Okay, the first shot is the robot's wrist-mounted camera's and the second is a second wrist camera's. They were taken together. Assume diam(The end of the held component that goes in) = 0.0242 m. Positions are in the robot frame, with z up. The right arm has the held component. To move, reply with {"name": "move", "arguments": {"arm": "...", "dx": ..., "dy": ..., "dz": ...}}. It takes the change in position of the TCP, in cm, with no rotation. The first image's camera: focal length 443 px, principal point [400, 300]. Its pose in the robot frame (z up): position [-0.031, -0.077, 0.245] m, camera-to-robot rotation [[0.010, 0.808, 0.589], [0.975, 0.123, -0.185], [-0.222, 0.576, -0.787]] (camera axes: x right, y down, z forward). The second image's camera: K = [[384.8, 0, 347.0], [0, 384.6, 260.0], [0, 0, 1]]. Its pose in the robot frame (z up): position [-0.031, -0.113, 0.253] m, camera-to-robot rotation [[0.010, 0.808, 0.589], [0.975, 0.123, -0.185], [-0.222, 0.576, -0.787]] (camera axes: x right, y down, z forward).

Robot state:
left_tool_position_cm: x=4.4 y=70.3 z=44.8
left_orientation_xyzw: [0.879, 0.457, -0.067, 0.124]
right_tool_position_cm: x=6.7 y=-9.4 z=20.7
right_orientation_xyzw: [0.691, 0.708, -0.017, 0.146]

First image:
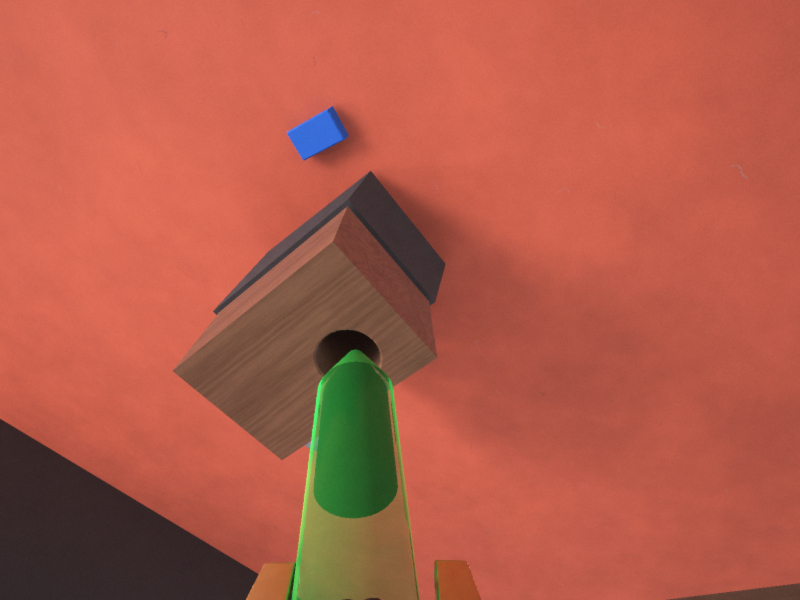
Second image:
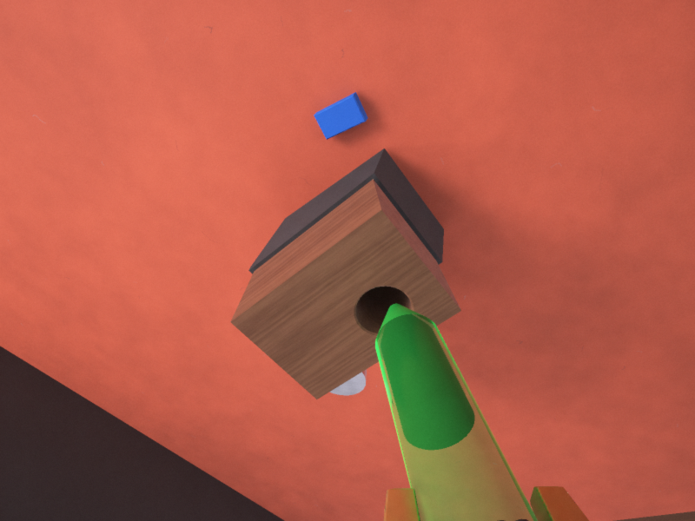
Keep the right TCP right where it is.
{"name": "move", "arguments": {"arm": "right", "dx": 0.0, "dy": 0.0, "dz": 0.0}}
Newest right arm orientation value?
[0.691, 0.708, -0.017, 0.146]
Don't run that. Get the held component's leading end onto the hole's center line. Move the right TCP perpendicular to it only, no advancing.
{"name": "move", "arguments": {"arm": "right", "dx": 0.6, "dy": -0.4, "dz": 0.2}}
